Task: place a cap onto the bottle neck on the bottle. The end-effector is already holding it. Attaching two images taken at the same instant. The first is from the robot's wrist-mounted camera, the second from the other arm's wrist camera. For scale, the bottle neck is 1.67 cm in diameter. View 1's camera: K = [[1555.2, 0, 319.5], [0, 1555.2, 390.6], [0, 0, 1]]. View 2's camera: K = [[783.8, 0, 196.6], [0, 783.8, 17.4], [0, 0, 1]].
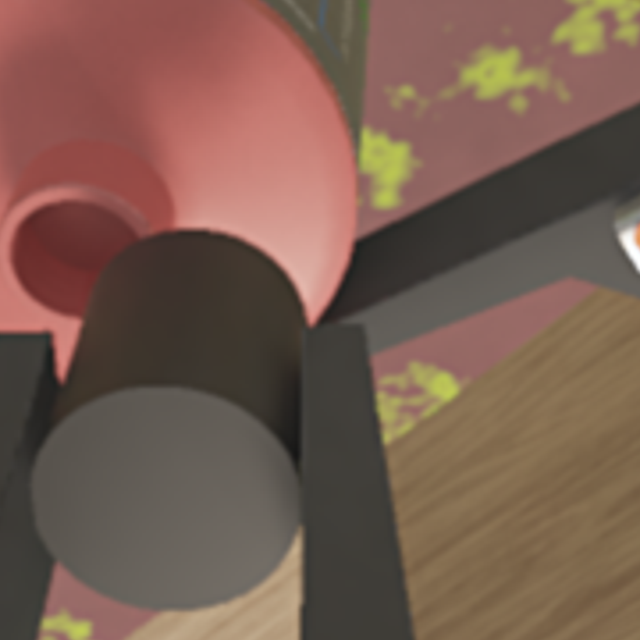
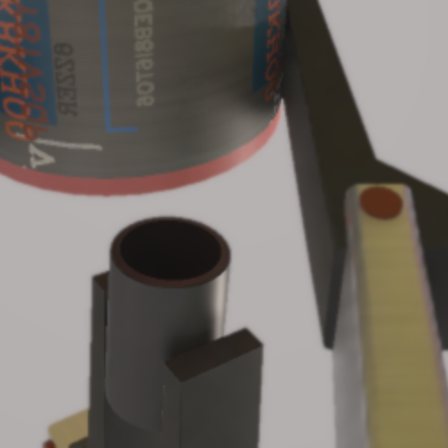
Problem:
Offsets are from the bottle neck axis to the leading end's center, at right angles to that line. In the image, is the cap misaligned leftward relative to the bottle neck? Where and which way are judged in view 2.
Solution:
No
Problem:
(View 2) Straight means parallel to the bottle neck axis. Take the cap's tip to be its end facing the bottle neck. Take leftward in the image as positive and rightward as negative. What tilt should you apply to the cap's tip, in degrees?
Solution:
4°
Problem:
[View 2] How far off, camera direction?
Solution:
10.5 mm too close to the camera.
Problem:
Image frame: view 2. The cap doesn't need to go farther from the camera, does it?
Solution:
Yes, it does.
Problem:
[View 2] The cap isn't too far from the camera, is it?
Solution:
No, it isn't.
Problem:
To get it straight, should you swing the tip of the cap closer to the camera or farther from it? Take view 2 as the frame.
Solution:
closer
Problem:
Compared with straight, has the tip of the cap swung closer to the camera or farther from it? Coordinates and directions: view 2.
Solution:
farther
